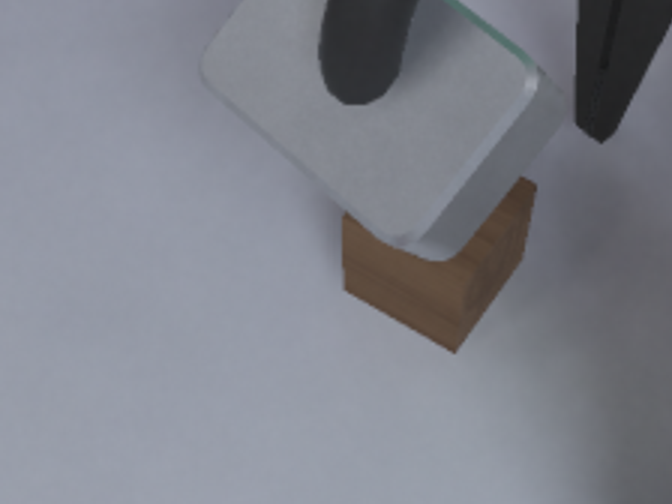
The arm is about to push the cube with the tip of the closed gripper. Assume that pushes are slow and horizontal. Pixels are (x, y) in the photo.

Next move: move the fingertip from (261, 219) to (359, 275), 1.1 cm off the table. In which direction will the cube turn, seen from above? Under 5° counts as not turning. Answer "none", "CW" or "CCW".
CCW
